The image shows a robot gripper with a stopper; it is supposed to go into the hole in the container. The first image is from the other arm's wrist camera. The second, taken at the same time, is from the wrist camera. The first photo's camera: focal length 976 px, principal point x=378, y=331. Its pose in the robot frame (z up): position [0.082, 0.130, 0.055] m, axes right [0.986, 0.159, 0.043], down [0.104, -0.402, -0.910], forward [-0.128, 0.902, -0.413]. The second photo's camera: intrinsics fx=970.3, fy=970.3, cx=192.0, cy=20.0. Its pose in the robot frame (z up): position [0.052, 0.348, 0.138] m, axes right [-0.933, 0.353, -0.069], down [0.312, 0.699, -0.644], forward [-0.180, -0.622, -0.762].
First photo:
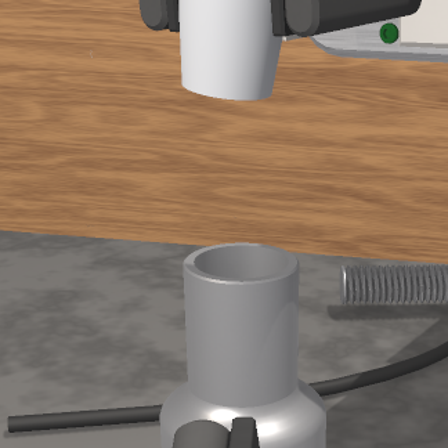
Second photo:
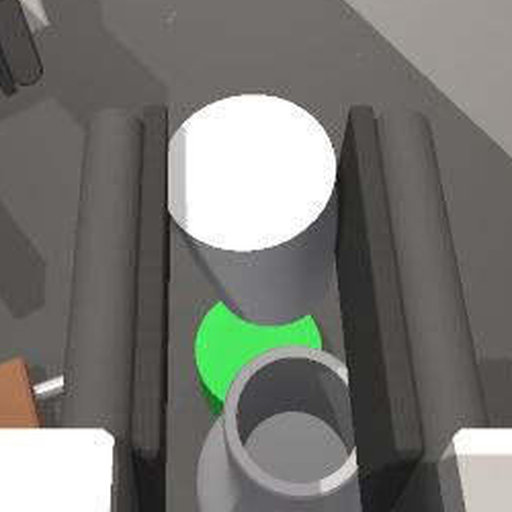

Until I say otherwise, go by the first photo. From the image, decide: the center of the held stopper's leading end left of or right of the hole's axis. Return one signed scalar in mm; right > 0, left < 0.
-2.0
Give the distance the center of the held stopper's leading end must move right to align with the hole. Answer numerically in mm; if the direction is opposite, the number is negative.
2.0
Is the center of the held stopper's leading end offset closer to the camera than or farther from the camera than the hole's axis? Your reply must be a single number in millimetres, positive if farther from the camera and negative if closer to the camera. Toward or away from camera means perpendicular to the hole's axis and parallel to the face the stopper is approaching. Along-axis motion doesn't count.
-7.9
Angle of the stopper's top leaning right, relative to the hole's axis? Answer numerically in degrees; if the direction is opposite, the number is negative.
5
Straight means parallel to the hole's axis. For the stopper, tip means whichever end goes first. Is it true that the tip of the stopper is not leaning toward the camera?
Yes
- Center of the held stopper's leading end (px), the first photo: x=227, y=88
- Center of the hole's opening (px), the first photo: x=241, y=261
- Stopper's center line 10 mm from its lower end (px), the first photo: x=231, y=30
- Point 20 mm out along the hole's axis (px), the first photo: x=239, y=161
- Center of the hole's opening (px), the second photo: x=297, y=417
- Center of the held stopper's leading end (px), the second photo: x=271, y=267
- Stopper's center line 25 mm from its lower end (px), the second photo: x=247, y=171
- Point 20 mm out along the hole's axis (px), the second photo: x=299, y=368
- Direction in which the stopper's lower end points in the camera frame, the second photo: [0.17, 0.61, 0.77]
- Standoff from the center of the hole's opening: 35.1 mm
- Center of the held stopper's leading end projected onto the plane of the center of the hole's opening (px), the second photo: x=272, y=368
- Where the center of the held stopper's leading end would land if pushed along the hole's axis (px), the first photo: x=231, y=275
